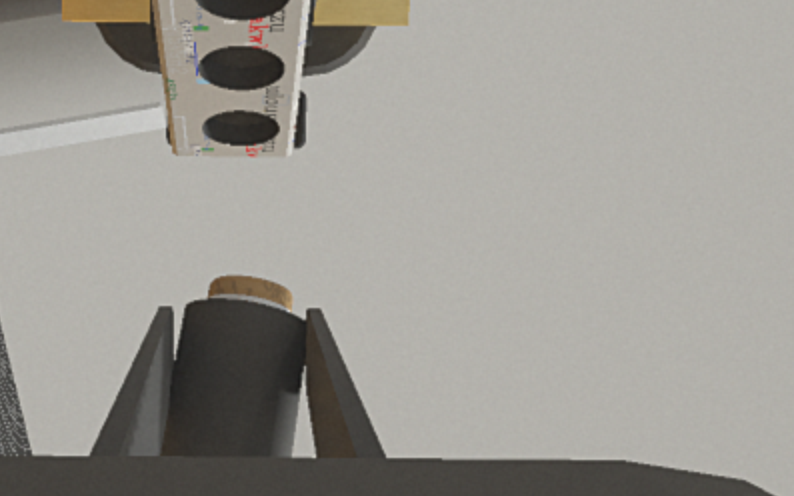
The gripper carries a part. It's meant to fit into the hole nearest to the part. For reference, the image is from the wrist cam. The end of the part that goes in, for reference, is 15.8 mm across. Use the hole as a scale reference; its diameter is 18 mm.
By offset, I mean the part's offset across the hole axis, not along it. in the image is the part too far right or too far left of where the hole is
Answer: too far right

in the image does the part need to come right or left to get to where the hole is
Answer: left

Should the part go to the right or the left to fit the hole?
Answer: It should go to the left.

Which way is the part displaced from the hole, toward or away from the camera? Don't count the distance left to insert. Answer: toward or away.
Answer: away

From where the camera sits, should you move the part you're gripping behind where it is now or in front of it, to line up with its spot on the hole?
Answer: In front

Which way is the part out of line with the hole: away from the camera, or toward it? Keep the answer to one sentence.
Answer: It is out of line away from the camera.

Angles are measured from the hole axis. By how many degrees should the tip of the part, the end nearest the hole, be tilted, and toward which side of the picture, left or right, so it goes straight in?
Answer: 9° to the left
